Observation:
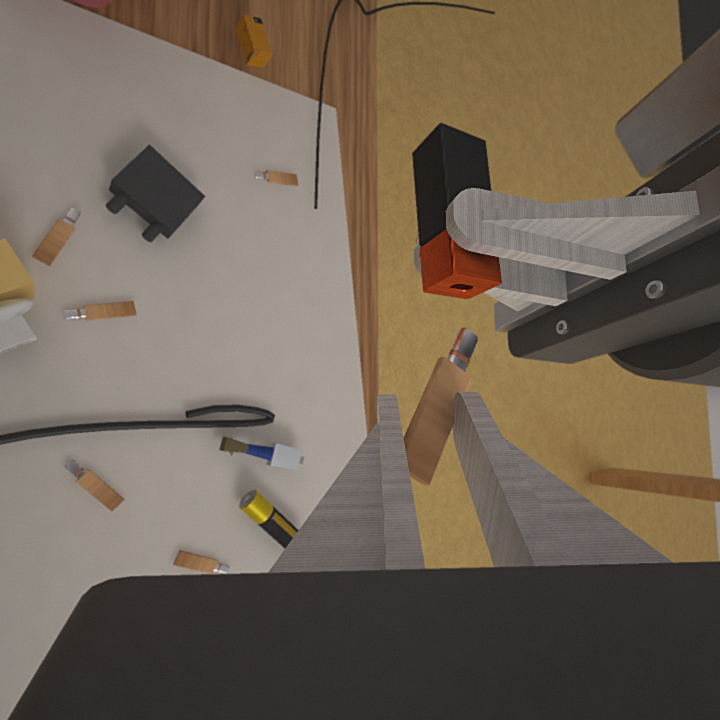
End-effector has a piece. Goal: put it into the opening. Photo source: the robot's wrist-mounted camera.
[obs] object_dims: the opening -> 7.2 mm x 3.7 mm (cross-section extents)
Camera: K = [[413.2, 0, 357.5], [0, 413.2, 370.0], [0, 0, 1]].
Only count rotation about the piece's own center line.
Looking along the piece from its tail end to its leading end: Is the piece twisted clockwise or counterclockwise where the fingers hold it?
Clockwise
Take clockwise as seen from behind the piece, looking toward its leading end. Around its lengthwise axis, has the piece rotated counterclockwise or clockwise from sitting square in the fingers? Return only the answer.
Clockwise
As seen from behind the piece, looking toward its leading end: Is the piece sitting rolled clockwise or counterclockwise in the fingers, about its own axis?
Clockwise
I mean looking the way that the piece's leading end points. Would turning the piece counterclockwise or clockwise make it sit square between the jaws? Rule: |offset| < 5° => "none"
Counterclockwise
